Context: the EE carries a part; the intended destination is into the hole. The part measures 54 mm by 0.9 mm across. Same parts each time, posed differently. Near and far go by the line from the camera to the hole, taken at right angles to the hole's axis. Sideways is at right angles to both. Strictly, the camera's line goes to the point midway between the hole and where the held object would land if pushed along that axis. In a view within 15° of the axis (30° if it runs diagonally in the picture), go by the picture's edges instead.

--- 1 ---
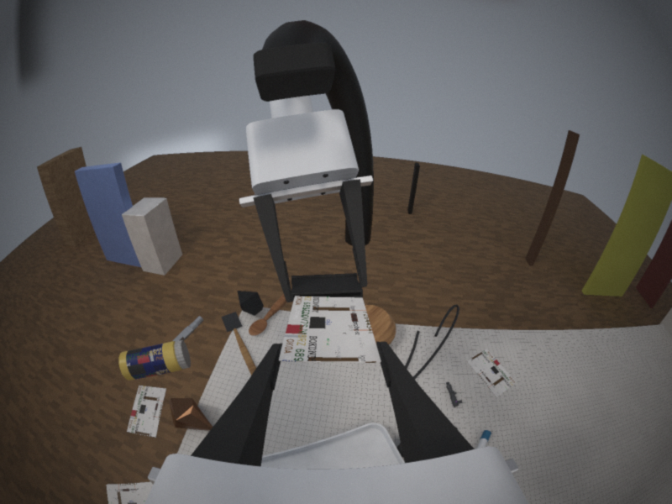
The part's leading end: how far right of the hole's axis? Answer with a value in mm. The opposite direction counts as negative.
1
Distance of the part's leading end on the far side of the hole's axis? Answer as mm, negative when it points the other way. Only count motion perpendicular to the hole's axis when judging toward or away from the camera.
-3
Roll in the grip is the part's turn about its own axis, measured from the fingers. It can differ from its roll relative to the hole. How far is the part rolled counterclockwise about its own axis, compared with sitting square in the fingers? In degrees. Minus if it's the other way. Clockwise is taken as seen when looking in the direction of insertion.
-3
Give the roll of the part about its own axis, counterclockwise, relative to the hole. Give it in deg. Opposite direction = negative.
-3
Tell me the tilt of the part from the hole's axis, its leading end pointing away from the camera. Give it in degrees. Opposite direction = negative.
1

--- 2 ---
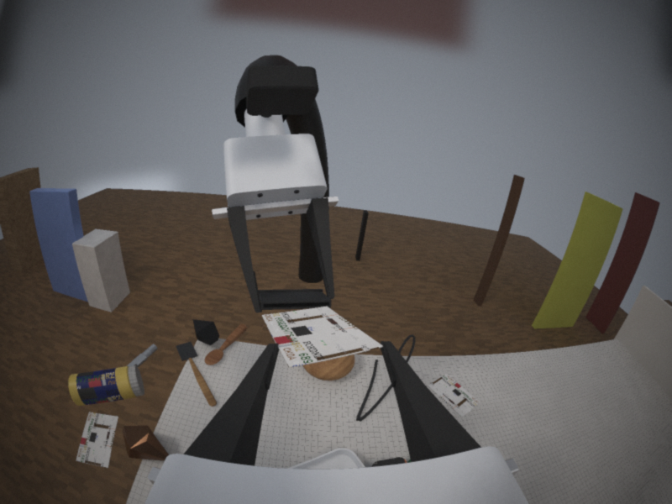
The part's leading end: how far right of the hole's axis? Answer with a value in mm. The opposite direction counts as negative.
-4
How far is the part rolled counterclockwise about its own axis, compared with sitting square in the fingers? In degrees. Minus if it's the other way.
1
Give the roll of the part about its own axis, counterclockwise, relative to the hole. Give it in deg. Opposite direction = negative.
4
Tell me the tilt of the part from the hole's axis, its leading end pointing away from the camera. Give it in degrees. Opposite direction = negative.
-4

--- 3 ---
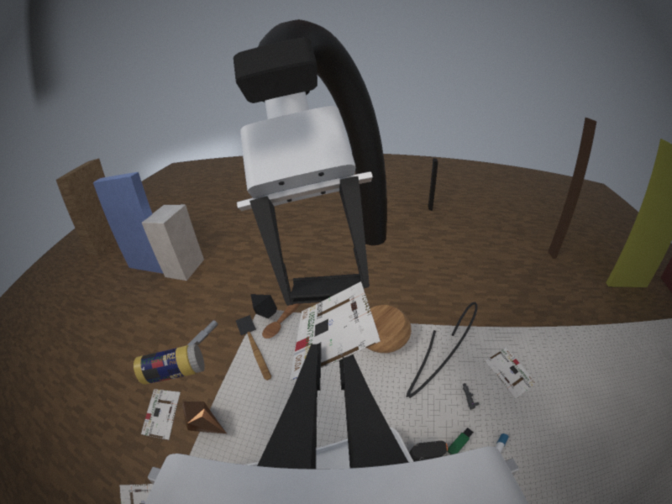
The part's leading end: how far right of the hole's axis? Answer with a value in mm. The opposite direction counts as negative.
3
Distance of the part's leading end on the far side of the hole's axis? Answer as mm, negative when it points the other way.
-2
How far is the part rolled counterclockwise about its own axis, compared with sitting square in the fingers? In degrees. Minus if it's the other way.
28
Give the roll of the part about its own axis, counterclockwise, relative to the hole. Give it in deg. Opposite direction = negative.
25
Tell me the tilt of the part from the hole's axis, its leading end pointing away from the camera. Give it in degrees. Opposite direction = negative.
0

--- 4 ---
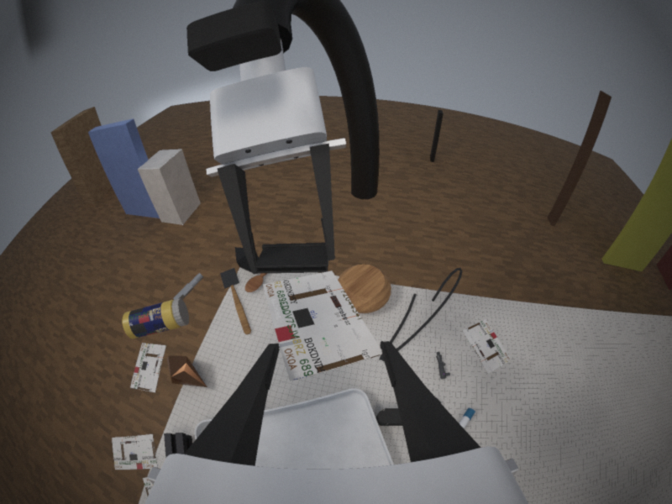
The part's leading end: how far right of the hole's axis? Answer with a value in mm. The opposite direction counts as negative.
7
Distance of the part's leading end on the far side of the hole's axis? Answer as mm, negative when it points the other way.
-4
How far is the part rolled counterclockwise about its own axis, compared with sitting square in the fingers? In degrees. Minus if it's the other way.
-1
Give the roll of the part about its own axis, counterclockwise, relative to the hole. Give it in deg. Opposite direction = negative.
-1
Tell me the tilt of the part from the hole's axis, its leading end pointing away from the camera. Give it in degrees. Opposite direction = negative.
0

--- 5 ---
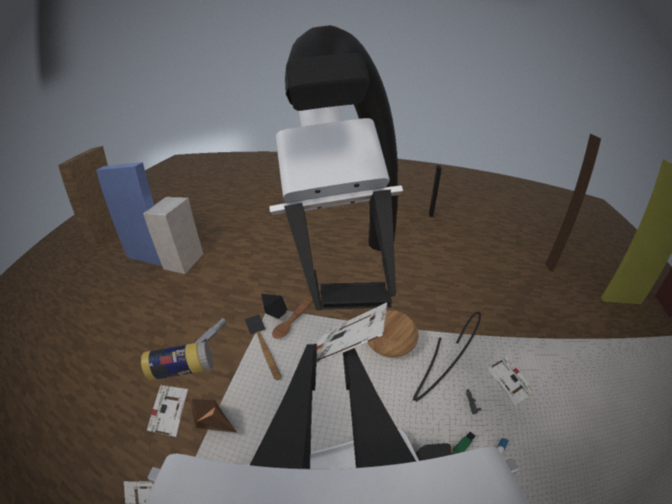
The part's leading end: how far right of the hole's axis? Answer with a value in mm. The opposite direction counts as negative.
-2
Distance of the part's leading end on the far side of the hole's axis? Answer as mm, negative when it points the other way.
5
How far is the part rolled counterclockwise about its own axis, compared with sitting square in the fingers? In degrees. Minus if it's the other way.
26
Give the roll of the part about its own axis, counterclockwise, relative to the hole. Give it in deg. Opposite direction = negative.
28
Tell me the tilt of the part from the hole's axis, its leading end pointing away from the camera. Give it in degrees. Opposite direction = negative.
17

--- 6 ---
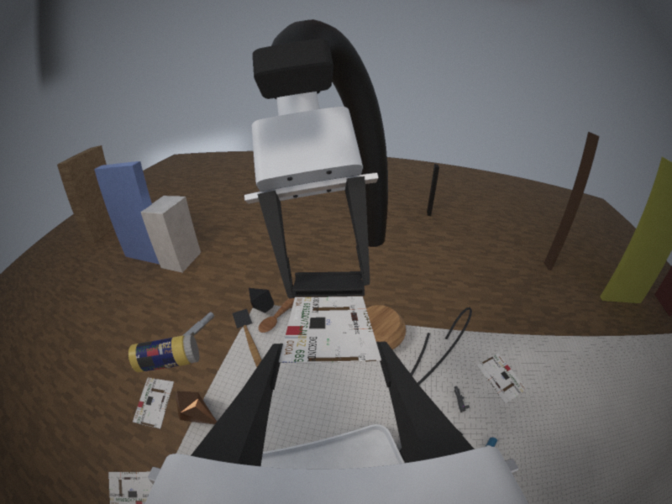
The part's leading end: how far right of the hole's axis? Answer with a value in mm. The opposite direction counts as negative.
0
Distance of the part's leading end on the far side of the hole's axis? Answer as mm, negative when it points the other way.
0
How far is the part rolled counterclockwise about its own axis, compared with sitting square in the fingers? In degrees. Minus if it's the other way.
0
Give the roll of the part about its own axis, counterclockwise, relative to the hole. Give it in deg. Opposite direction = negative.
0
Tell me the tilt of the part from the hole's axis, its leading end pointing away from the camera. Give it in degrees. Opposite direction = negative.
0

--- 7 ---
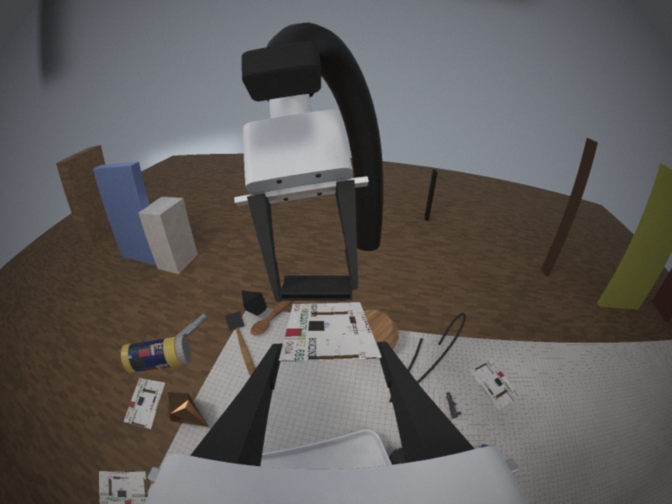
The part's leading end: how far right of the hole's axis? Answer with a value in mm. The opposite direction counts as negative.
9
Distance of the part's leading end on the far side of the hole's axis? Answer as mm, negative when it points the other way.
3
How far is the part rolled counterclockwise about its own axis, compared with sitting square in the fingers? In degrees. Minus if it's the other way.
0
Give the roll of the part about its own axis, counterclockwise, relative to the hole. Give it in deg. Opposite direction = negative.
1
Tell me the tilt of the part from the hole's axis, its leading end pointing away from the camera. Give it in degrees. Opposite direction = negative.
4

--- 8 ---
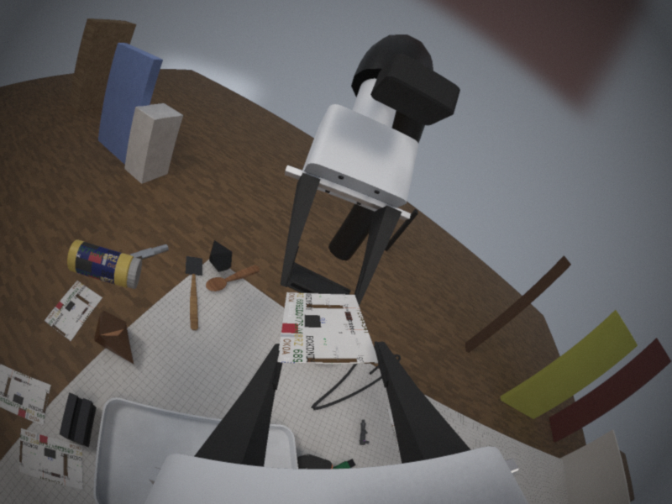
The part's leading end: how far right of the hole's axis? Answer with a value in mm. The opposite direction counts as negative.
0
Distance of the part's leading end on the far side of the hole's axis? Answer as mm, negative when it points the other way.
-8
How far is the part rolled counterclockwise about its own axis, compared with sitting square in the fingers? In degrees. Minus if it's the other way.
-5
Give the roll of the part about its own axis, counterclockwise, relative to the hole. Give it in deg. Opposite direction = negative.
25
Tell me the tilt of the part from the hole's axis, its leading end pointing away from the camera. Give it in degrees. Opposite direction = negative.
0
